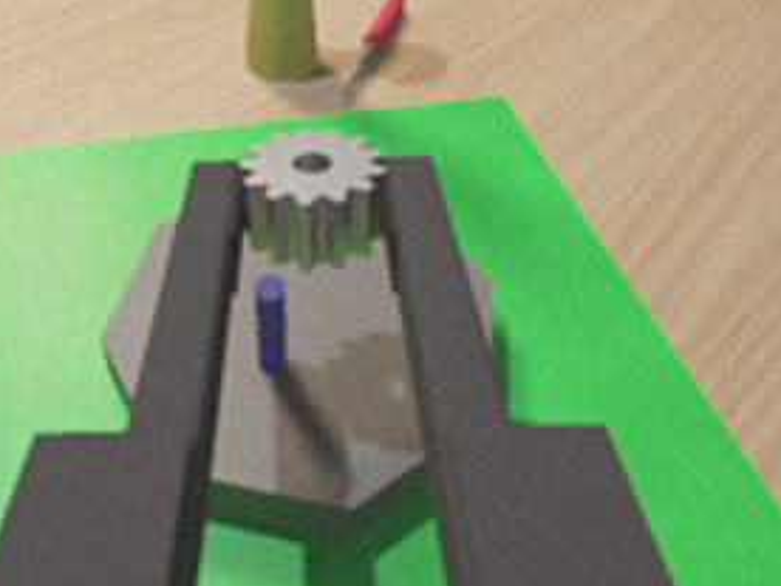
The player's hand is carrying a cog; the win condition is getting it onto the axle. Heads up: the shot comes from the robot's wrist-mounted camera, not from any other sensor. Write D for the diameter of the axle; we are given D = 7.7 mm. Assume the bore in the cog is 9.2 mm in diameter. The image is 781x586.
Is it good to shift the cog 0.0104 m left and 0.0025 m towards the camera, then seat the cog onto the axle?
No. Tilt the cog's back end 10° towards the camera, pivoting on its lower end. Then make that move, and guide it straight on.
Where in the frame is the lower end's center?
(314, 228)
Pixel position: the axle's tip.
(269, 287)
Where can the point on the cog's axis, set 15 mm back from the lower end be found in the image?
(312, 172)
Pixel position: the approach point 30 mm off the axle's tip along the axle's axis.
(266, 195)
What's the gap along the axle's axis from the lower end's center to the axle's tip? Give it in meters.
0.0172 m
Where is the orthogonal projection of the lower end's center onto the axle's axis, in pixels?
(268, 237)
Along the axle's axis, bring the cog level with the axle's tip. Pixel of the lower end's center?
(313, 278)
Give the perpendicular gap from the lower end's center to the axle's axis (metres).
0.0107 m
